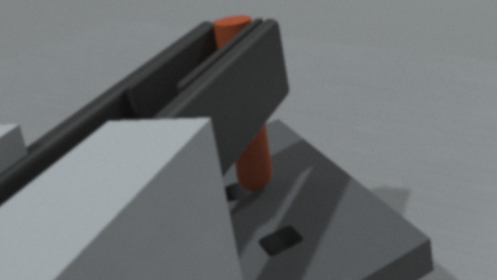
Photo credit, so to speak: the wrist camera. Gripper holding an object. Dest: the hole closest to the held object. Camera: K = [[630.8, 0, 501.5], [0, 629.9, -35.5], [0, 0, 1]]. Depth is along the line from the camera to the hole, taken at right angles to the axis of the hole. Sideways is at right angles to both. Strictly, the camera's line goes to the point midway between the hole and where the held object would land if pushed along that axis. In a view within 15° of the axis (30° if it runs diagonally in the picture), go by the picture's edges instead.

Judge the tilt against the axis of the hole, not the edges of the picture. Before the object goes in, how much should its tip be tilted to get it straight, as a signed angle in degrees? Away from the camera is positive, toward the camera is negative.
+2°
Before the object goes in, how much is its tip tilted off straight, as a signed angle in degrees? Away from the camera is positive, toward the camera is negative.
-2°
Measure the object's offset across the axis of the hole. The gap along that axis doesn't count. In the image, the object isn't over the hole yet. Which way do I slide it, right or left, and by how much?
Left, 4.0 mm
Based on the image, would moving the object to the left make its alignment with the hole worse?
No
